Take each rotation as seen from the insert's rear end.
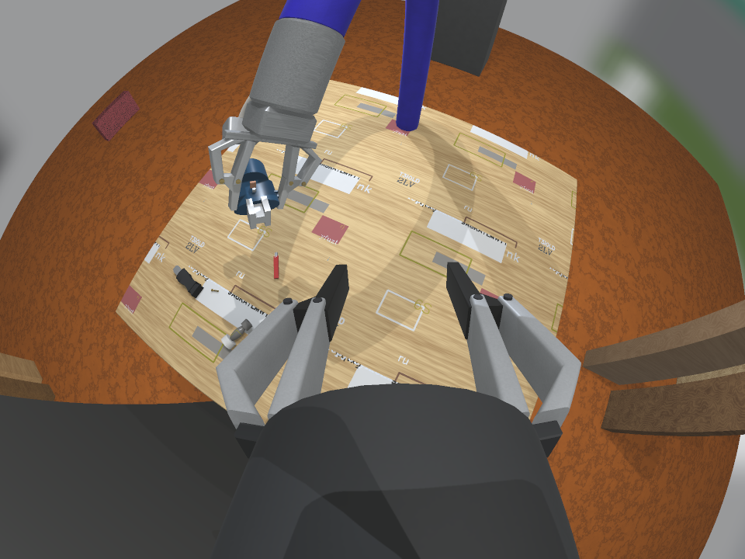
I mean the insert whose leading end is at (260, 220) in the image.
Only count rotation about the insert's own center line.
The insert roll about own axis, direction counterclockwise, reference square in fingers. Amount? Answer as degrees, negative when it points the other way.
-18.7
